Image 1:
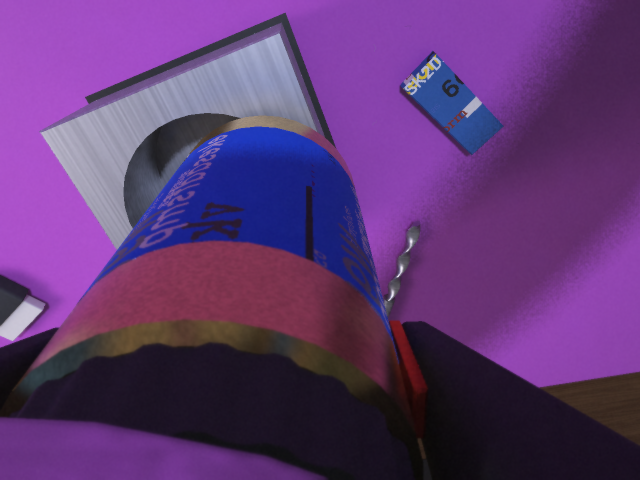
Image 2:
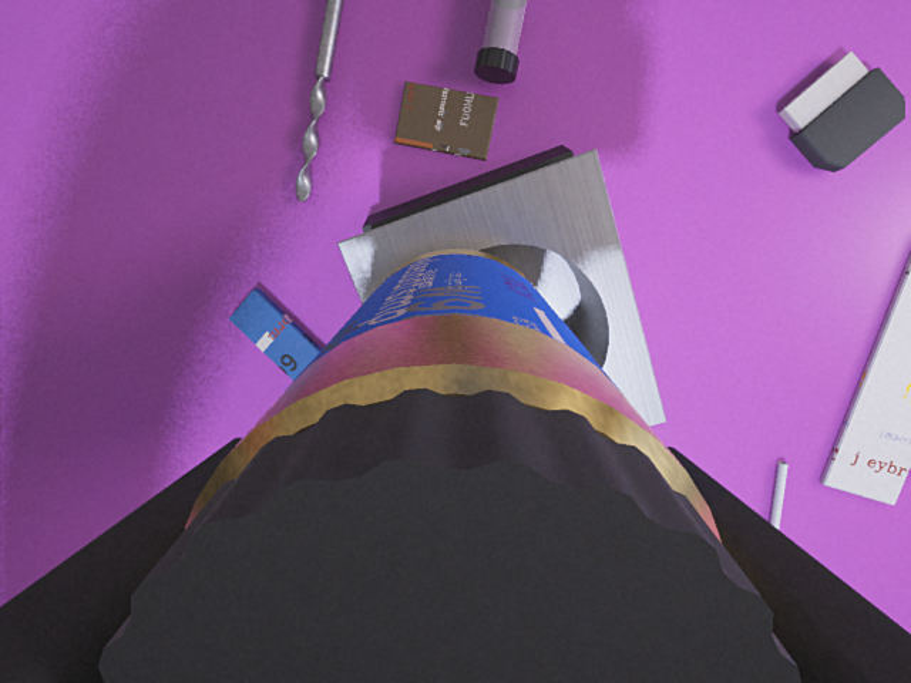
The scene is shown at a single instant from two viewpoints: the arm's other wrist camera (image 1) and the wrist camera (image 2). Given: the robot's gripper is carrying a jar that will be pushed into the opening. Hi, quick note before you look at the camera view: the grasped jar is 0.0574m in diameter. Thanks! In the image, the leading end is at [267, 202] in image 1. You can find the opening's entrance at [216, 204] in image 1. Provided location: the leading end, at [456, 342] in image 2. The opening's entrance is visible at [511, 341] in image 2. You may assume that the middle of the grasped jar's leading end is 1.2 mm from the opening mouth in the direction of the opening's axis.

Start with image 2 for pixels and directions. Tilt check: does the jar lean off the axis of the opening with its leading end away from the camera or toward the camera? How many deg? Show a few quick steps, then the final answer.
Leading end at [456, 342]
50 mm back along its center line: [455, 410]
If it were straight, that would be at [445, 409]
The difference has a component of 0.5 px away from the camera
At about 4.41 px/mm, that's 0.5 / 4.41 = 0.1 mm
Its rear end leans asin(0.1 / 50) = 0° that way
Answer: 0°

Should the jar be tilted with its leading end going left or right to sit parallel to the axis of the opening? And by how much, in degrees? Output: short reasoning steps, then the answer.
Leading end at [456, 342]
50 mm back along its center line: [455, 410]
If it were straight, that would be at [445, 409]
The difference has a component of 9.2 px right
At about 4.77 px/mm, that's 9.2 / 4.77 = 1.9 mm
Its rear end leans asin(1.9 / 50) = 2° that way, so its leading end points left
Answer: right, 2°
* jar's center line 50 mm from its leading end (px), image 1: [252, 283]
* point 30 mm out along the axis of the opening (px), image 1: [202, 246]
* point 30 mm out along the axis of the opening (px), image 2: [518, 375]
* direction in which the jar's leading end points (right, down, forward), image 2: [0.01, -0.28, 0.96]
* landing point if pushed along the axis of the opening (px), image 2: [456, 341]
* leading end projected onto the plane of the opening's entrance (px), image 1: [268, 201]

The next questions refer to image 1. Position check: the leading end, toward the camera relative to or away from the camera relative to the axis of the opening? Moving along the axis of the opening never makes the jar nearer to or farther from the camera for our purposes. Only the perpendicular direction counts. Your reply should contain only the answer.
toward

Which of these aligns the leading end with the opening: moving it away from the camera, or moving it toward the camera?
away

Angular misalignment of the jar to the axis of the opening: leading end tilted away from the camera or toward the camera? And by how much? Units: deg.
toward, 1°
